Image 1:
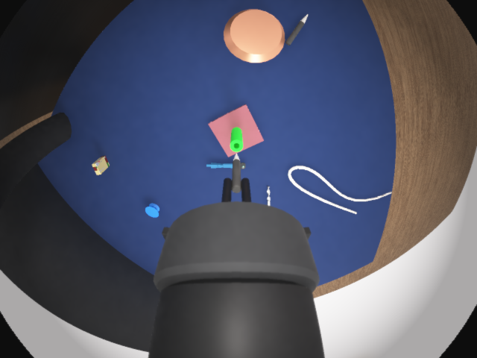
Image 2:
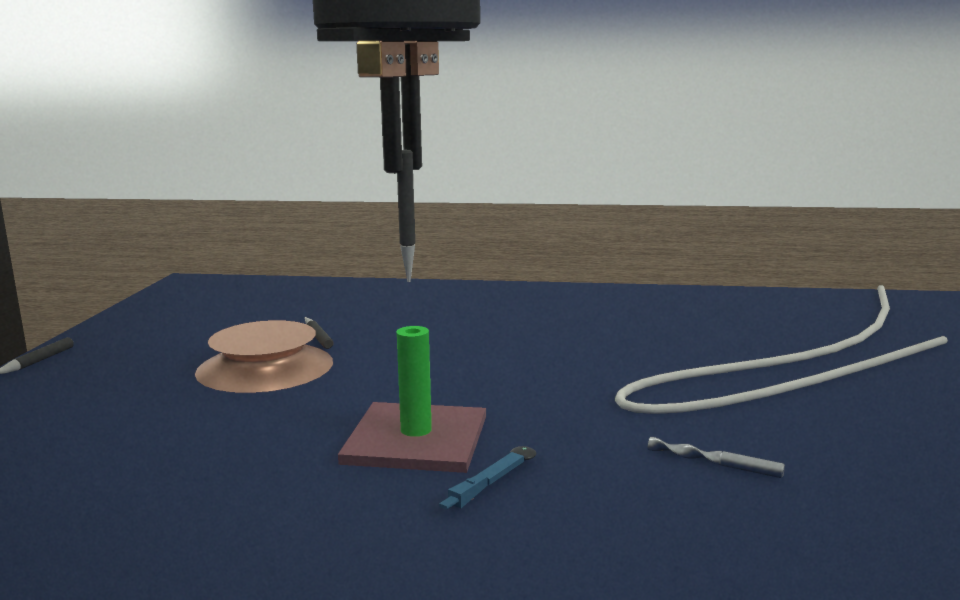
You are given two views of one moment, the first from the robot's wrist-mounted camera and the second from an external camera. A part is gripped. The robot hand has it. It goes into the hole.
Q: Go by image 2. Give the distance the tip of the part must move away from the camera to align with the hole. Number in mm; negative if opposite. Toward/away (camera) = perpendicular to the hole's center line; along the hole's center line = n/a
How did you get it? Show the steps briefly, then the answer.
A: Image 2: tip at (408, 281), hole at (412, 331)
Image 1: tip at (236, 154), hole at (236, 145)
Let g be the gap along the axis, d the offset away from image 2's camera, and s the offset to the right in image 2
s ≈ -1.1 mm
In image 2 it looks 27.0 mm out along the axis: 0.95 g + 0.32 d = 27.0
In image 1 it looks -0.2 mm across the axis (right is positive): 0.75 d + 0.66 s = -0.2
Solving: g = 28.2 mm, d = 0.7 mm
=> -0.7

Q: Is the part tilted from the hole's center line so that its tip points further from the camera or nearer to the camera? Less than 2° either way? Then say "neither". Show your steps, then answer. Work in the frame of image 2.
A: If it were straight, the part would be seen about 75° from end-on
It's seen about 75° from end-on
Its rear end leans 75 - 75 = 0°
=> neither
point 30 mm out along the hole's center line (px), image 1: (236, 155)
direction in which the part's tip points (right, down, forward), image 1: [0.00, -0.54, 0.84]
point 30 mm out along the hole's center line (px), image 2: (410, 279)
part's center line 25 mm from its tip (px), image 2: (407, 237)
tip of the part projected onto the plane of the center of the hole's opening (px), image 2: (410, 330)
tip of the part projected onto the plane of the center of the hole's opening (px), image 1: (236, 145)

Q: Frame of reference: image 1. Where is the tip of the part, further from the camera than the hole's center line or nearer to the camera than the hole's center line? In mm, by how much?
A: 1.3 mm nearer
